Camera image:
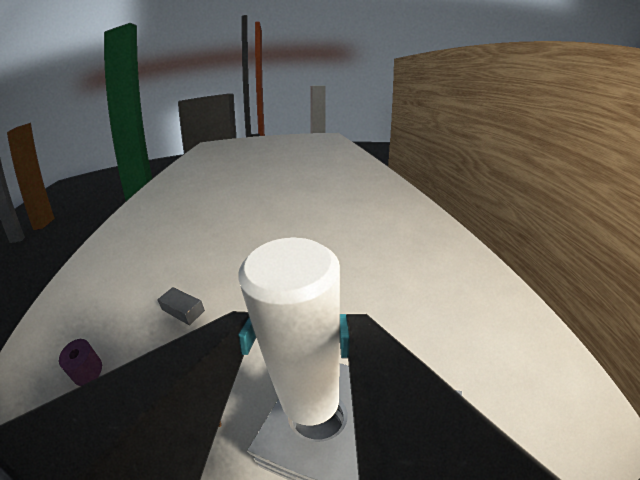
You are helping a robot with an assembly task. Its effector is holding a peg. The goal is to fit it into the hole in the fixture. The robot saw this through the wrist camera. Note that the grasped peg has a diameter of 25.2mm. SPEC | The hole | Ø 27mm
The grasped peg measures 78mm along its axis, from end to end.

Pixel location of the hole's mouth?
x=317, y=415
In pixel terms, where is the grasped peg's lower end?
x=310, y=401
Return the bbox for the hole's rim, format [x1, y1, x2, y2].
[291, 393, 343, 438]
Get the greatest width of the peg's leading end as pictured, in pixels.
48 px
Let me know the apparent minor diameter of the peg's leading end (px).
41 px
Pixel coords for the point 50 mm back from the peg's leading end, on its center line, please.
x=298, y=333
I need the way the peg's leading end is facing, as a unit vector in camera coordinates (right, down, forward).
[0.03, 0.84, 0.55]
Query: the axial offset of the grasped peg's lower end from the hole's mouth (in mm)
25.4 mm
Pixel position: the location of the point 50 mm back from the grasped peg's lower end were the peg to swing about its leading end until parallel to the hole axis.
x=304, y=327
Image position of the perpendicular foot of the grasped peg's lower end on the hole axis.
x=316, y=392
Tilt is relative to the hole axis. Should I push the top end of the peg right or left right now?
Right
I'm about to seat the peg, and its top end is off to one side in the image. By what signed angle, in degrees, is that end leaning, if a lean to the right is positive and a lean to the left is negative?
-2°
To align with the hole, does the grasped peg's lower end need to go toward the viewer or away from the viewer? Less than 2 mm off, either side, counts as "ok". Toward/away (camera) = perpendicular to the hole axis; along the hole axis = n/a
Away
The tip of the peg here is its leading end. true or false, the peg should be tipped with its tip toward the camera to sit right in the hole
true
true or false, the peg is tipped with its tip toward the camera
false
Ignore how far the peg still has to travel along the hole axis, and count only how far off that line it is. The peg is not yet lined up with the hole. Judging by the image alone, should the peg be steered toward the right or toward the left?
Toward the right
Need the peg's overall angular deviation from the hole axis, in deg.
4°
